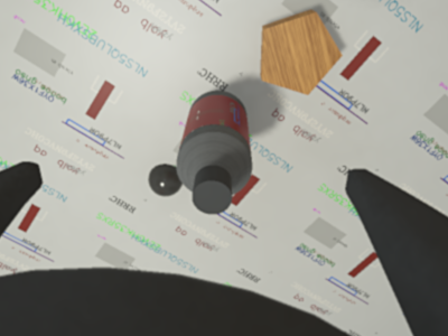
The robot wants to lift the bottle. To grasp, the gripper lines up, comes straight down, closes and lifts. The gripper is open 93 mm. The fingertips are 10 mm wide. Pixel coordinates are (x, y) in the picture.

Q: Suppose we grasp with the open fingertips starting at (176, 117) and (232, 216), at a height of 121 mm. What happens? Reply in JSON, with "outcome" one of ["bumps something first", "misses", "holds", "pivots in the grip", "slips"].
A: {"outcome": "holds"}
